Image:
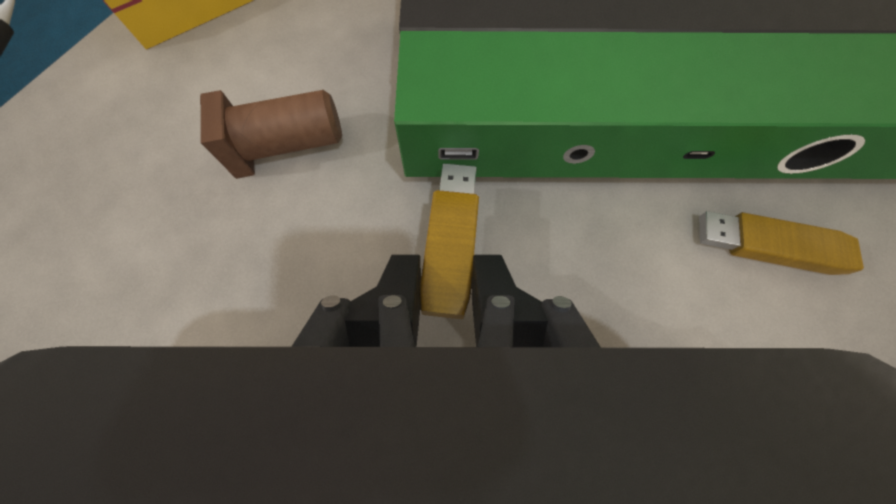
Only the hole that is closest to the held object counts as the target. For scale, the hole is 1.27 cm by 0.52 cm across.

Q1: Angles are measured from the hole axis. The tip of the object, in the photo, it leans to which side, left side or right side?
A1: right
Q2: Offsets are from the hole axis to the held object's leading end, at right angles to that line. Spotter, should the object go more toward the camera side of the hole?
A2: Yes
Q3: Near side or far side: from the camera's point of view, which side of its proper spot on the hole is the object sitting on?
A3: Far side
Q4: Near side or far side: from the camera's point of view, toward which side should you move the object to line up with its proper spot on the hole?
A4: Near side
